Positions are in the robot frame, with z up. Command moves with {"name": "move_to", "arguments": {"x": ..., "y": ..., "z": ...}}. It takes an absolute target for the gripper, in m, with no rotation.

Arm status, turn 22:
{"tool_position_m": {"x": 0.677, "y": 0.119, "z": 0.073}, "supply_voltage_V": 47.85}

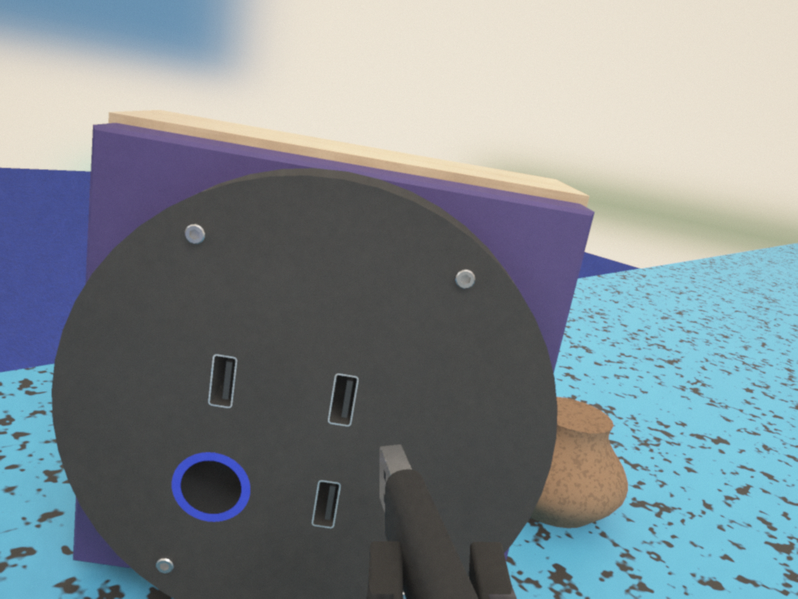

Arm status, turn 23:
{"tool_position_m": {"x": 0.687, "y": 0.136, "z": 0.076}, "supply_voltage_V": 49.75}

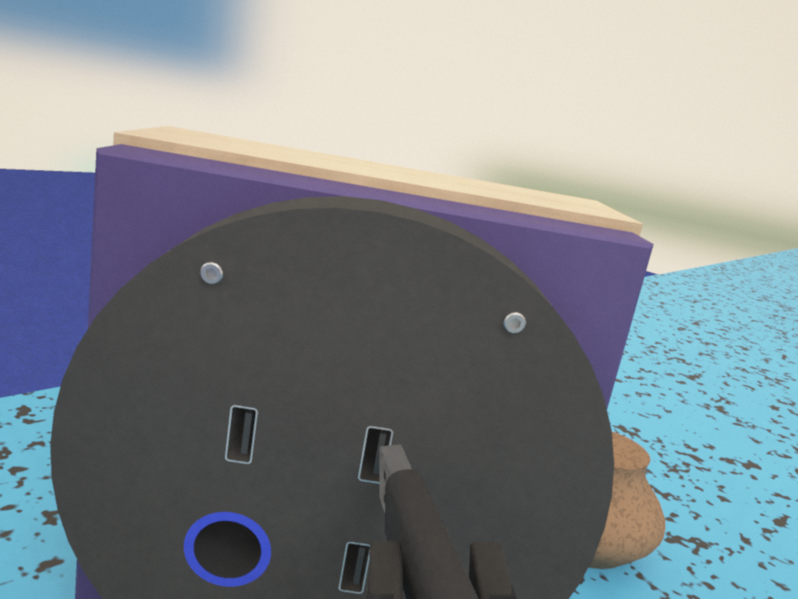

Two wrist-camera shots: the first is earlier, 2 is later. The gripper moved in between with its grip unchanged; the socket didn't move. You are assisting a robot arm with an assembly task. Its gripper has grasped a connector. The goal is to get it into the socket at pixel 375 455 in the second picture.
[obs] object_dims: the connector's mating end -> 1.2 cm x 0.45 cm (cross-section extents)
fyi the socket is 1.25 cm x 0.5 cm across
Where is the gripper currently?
{"x": 0.687, "y": 0.136, "z": 0.076}
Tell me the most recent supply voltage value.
49.75 V
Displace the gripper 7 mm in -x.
{"name": "move_to", "arguments": {"x": 0.680, "y": 0.136, "z": 0.076}}
